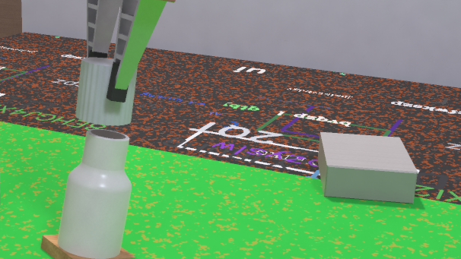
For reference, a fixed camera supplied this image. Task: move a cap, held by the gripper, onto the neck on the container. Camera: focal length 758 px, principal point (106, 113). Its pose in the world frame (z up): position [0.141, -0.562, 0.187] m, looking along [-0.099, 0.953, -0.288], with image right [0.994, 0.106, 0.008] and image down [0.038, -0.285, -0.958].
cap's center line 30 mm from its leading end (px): (109, 63)

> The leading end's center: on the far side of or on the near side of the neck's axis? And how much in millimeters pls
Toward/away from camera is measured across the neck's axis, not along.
Hard to tell from this view: probably between 10.0 mm to the near side and 1.0 mm to the far side. A closer look or another angle would help.
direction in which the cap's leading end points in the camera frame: [-0.11, 0.97, 0.21]
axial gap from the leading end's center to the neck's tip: 8.2 mm

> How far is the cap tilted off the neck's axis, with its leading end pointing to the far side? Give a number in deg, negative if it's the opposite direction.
1.4
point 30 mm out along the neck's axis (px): (117, 80)
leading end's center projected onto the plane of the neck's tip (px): (100, 133)

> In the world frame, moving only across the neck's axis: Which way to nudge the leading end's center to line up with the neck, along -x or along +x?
+x

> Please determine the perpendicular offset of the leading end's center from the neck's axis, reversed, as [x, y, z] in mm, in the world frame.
[4.0, 1.6, -0.8]
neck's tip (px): (108, 134)
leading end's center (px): (103, 118)

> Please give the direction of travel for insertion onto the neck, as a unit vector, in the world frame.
[-0.15, -0.12, -0.98]

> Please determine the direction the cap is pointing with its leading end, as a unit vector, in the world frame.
[-0.10, -0.09, -0.99]

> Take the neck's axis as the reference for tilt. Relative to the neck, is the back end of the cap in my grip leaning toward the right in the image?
No
